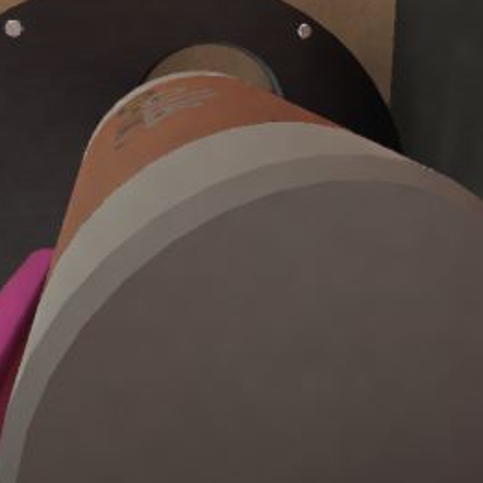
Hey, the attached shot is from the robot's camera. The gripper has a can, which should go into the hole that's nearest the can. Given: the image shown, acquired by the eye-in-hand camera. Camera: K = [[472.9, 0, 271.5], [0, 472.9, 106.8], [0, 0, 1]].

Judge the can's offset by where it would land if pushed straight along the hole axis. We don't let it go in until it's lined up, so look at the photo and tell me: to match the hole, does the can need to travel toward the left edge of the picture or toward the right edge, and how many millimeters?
Toward the right edge, 19.2 mm

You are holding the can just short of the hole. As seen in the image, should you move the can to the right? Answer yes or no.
Yes

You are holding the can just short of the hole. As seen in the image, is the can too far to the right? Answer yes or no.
No

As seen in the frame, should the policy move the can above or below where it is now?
Below

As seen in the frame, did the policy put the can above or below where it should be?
Above
